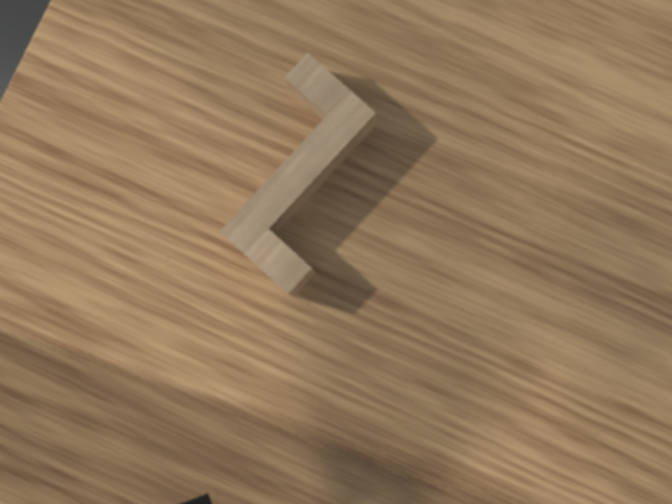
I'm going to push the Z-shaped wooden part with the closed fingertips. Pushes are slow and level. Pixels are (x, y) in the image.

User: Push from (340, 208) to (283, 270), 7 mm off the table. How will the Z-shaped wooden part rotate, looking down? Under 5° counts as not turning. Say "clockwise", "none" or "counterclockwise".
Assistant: clockwise
